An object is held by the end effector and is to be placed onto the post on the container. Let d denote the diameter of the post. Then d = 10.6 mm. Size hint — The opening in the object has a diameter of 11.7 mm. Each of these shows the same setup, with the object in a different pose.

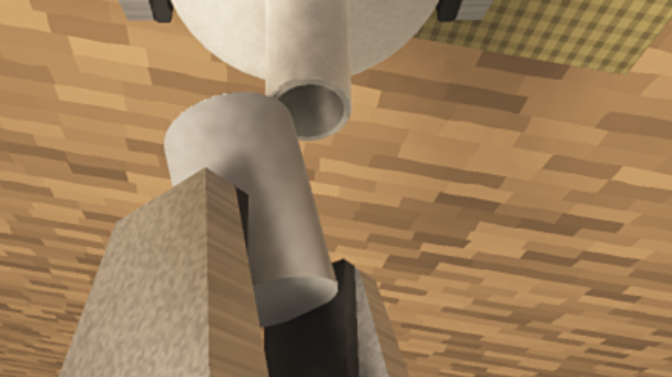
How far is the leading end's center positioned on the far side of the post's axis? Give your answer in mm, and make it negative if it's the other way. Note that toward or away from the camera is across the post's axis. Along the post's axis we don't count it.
-1
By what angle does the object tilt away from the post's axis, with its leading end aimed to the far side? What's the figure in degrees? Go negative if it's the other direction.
-6
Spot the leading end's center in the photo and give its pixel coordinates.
[228, 136]
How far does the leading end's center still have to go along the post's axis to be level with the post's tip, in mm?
4 mm

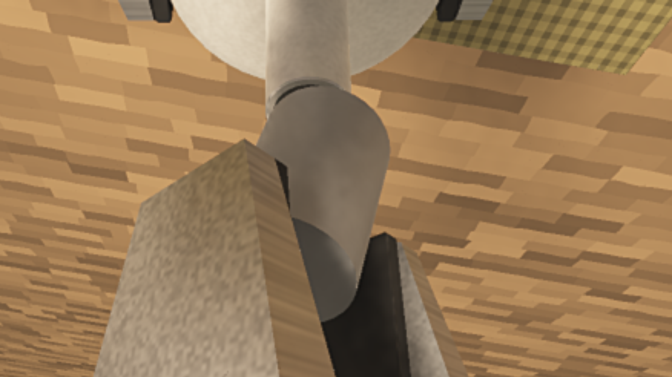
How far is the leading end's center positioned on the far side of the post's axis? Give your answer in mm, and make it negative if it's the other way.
1
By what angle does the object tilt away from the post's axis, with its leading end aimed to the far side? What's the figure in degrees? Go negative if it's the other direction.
17
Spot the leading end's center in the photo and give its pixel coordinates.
[326, 147]
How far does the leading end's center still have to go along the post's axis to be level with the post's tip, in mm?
5 mm

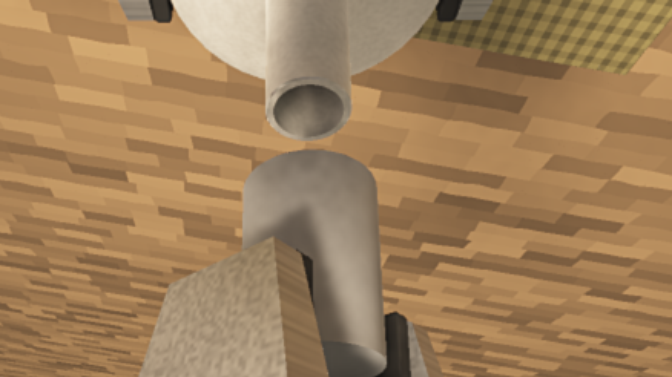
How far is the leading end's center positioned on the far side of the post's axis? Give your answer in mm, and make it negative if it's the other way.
0
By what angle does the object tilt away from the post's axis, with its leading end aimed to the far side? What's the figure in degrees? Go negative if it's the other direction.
0
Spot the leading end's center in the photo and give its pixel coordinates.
[309, 192]
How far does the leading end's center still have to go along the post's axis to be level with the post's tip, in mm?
11 mm

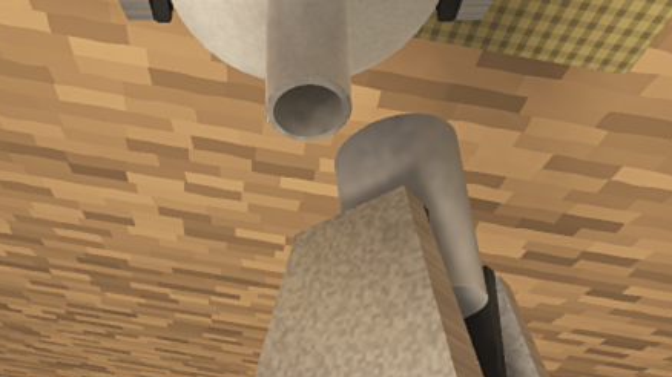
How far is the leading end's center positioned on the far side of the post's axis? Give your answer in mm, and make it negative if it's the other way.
6
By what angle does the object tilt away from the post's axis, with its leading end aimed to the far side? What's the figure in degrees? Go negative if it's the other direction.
-5
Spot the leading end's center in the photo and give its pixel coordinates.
[394, 153]
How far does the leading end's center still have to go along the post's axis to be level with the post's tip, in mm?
3 mm

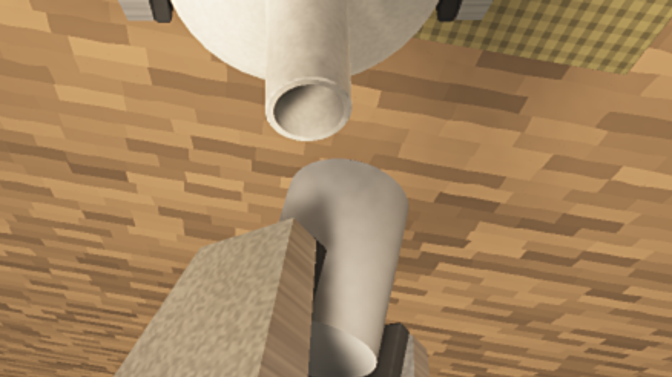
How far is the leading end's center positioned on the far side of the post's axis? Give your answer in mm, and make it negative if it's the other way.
6
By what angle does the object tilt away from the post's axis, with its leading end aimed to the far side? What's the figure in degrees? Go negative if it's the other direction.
5
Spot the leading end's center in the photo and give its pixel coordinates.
[348, 201]
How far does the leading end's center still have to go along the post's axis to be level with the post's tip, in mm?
9 mm

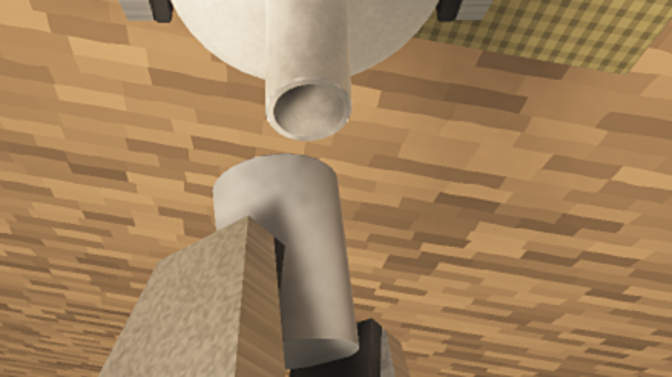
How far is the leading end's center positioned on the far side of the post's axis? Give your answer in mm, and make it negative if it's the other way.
4
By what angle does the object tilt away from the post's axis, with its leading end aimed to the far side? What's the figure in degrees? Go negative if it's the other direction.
-7
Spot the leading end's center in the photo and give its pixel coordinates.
[275, 187]
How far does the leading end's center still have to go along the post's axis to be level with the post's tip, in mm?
8 mm

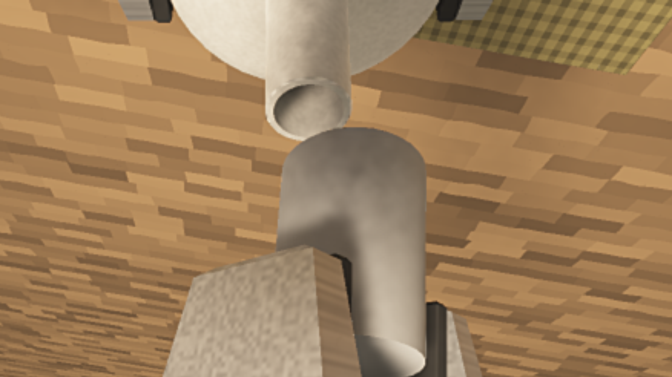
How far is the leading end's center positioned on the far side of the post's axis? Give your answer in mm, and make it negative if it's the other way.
-4
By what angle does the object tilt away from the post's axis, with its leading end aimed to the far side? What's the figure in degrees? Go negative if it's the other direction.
-1
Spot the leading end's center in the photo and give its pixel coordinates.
[353, 174]
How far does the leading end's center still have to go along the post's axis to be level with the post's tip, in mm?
12 mm

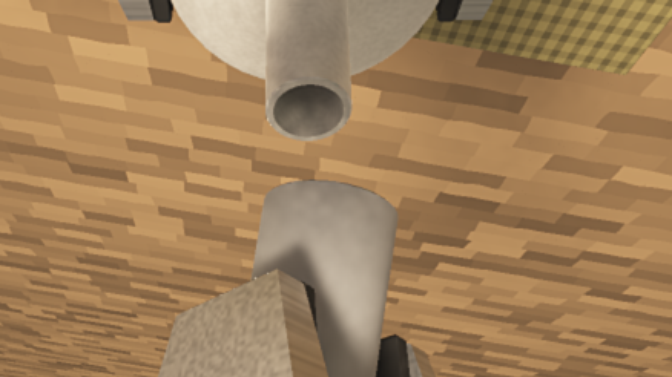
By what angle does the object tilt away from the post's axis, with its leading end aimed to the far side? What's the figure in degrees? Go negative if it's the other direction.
-11
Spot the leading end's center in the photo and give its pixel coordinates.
[330, 209]
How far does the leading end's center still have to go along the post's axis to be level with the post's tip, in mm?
14 mm
